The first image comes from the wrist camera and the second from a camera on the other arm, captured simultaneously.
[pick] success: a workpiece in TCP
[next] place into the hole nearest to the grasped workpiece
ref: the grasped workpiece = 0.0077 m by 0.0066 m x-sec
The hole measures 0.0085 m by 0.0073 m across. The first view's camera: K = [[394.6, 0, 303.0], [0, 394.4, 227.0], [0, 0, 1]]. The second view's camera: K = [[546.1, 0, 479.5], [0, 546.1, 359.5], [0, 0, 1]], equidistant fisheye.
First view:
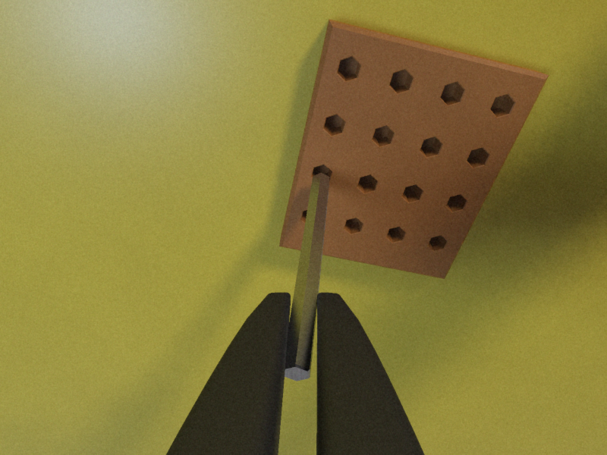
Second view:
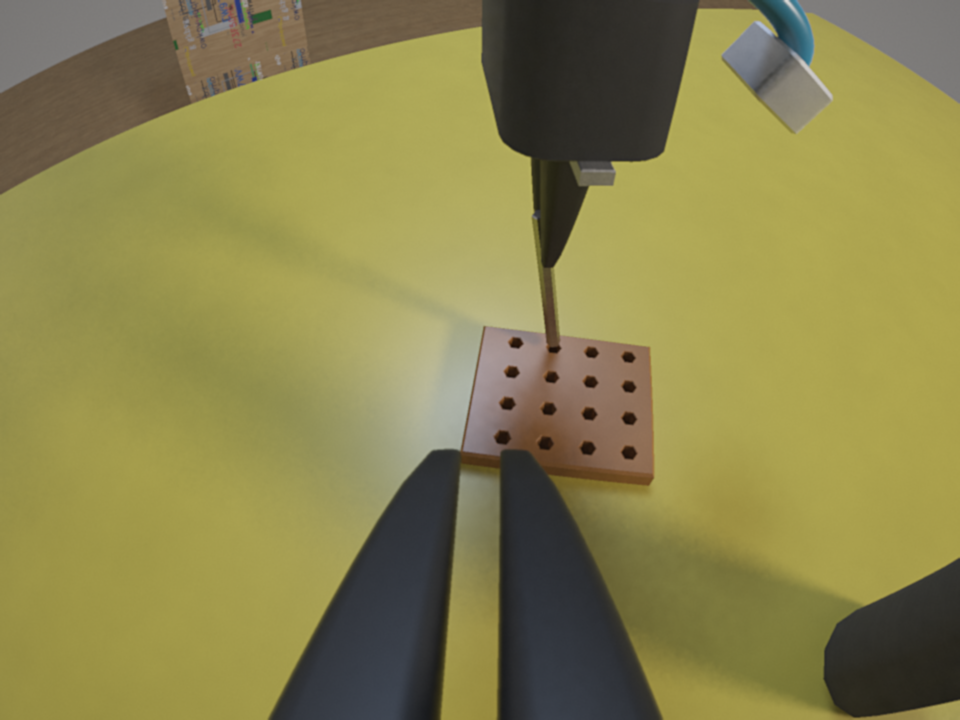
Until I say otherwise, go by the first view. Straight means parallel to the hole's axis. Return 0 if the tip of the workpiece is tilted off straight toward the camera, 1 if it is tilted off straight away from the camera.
0
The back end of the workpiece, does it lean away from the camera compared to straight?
Yes
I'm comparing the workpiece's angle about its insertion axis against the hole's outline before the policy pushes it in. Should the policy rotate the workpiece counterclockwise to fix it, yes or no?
No.
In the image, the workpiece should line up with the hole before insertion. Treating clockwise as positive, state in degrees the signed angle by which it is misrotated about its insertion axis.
-13°
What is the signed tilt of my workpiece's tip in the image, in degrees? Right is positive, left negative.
5°
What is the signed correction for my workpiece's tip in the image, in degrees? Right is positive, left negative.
-5°
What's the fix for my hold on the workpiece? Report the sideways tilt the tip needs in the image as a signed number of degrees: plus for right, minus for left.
-5°
